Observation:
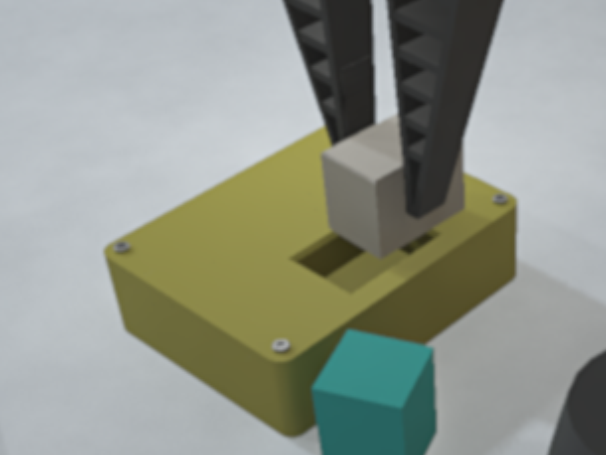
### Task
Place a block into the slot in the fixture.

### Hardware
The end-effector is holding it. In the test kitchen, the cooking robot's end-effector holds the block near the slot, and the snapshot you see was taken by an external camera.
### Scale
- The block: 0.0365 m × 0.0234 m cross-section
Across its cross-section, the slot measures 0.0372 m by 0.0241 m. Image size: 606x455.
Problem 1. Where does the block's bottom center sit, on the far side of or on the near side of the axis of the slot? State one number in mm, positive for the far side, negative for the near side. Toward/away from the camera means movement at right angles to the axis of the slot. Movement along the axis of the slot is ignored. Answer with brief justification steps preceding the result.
Bottom at [397, 219], slot at [366, 246]
Gap along the axis ≈ 2.5 mm
Pushed straight in, it lands at [398, 226]
Its miss has a component of 17.6 px to the far side
Scale that way ≈ 1.89 px/mm
Offset = 17.6 / 1.89 = 9.3 mm
Final answer: +9.3

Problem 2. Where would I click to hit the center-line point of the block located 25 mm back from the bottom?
[393, 151]

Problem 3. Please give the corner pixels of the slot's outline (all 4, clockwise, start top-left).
[294, 258], [380, 205], [435, 234], [351, 290]

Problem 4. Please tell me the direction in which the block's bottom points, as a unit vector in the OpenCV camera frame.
[-0.02, 0.72, 0.70]

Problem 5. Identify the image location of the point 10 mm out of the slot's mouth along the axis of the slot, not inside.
[363, 219]

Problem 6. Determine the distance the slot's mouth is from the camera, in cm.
38.8 cm

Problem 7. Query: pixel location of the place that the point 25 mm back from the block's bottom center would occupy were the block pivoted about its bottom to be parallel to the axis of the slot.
[393, 151]

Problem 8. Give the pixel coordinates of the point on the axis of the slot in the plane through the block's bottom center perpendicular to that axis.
[365, 239]
